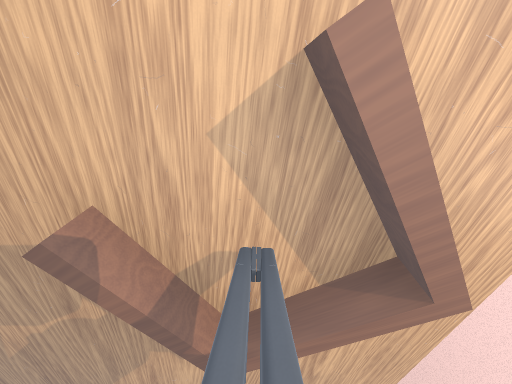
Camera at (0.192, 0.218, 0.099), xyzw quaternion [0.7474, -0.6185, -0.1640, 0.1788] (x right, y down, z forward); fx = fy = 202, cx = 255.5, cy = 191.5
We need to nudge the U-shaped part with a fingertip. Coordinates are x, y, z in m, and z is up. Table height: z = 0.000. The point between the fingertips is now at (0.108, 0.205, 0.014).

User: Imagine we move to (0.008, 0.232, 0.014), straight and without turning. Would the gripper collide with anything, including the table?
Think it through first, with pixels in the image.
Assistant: Path of the gripper's tip: (256, 252) to (199, 339)
Height above the table: 0.014 m to 0.014 m
After 0.068 m, a finger hits the U-shaped part at (194, 348).
Answer: Yes.
